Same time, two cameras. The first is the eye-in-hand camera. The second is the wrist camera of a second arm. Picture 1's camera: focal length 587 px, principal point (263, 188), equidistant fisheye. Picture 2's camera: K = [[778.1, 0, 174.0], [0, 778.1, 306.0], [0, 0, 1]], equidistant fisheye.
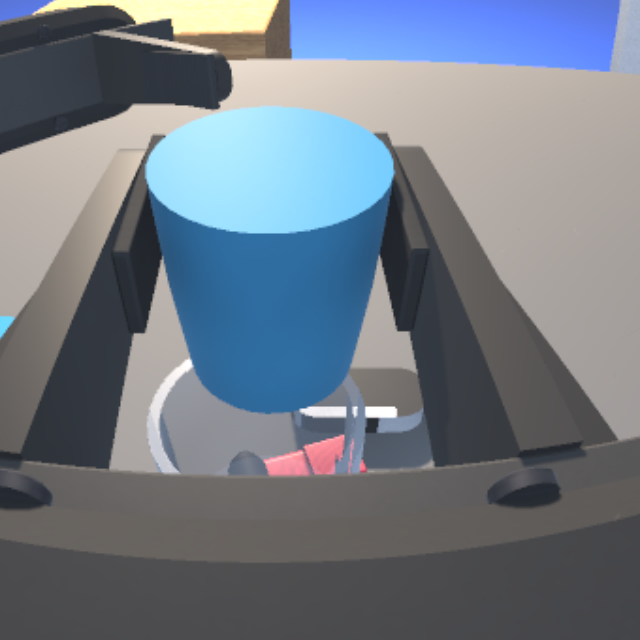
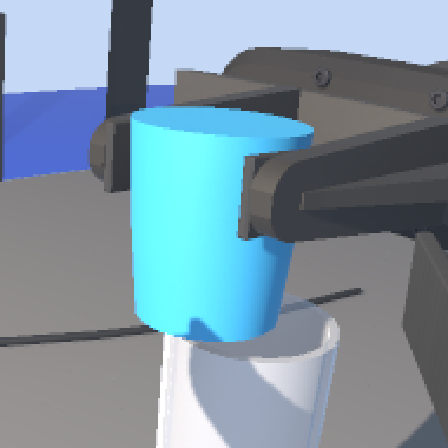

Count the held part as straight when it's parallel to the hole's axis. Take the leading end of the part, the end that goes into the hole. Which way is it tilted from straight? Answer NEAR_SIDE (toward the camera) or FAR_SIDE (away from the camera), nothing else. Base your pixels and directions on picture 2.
NEAR_SIDE
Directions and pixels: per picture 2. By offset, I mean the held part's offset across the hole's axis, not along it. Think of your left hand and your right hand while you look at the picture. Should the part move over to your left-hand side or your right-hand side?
It should move over to the right-hand side.
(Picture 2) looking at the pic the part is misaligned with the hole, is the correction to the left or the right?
to the right
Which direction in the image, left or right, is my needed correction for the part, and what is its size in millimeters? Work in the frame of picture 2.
Right, 10 mm
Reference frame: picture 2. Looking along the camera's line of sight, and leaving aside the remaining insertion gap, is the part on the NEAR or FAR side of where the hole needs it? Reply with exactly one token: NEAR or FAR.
NEAR
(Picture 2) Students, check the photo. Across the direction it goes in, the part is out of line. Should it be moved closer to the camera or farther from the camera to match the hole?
Farther
